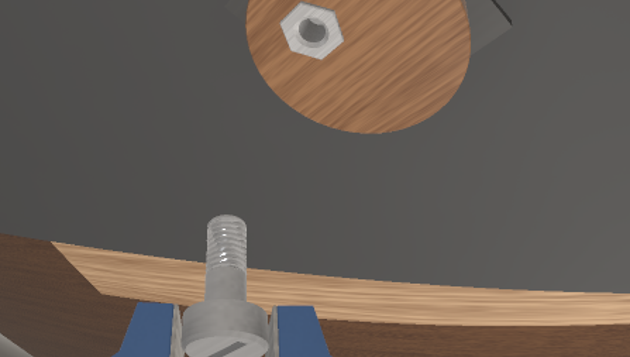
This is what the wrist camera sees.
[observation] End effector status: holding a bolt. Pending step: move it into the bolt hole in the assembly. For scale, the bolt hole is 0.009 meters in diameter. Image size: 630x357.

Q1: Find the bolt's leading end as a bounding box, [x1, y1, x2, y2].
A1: [208, 214, 245, 236]
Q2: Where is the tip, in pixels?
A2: (226,225)
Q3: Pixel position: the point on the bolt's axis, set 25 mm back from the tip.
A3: (224,340)
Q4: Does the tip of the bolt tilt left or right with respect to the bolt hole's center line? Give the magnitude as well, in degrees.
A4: left, 18°
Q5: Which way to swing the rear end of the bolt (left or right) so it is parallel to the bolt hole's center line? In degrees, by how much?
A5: left, 18°
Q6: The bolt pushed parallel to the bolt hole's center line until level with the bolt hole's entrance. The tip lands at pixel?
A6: (311,35)
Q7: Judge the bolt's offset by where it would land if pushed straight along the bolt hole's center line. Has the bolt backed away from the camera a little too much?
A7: Yes
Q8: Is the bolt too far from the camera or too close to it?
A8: Too far from the camera, by 0.9 mm.
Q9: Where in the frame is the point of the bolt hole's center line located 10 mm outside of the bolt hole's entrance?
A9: (304,47)
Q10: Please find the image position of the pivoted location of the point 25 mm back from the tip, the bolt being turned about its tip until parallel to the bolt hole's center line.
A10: (178,331)
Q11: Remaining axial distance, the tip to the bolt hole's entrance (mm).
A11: 80.2 mm
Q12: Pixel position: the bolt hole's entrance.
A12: (311,32)
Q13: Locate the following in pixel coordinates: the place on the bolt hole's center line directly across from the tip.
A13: (225,222)
